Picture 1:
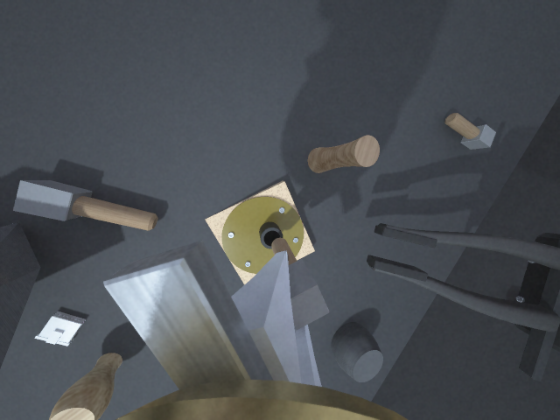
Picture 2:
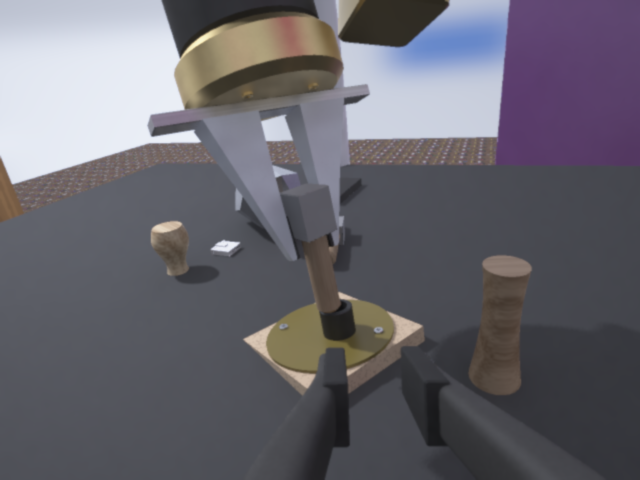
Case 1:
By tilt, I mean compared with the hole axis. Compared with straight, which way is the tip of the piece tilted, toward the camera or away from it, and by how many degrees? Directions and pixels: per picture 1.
Toward the camera, 2°
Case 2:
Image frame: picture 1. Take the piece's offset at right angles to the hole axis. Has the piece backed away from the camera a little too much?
Yes
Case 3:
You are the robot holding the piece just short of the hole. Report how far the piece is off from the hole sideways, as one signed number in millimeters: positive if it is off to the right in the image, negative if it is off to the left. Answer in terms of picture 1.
+3 mm
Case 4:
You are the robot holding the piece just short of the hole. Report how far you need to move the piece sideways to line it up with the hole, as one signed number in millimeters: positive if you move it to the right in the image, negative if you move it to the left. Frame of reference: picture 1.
-3 mm
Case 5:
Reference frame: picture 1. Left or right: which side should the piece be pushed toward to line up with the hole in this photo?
left
